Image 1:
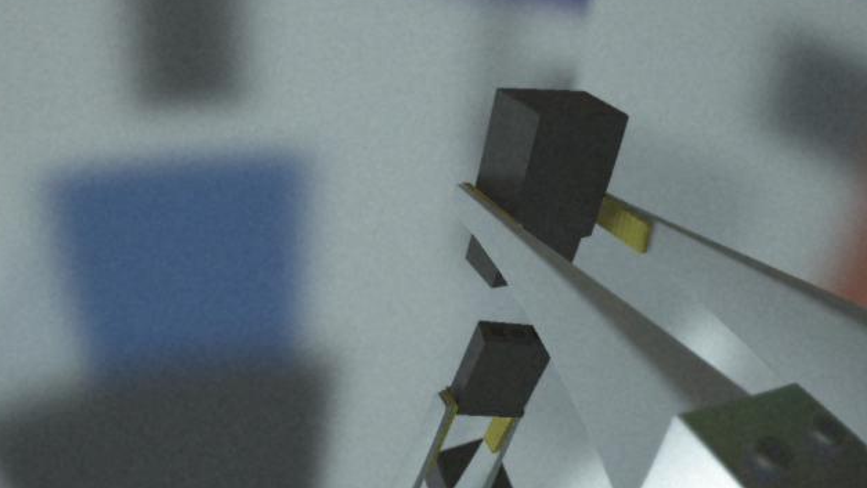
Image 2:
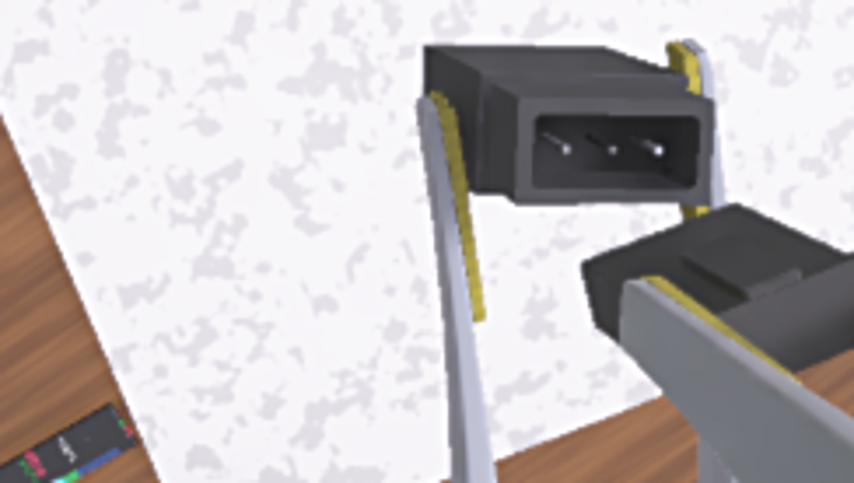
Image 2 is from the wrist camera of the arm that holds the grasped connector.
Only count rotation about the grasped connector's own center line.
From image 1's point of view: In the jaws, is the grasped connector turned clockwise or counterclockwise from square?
Clockwise
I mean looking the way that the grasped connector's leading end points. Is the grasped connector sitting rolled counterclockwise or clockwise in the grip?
Counterclockwise
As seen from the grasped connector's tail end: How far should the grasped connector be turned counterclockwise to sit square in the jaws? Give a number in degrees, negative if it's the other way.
-18.8
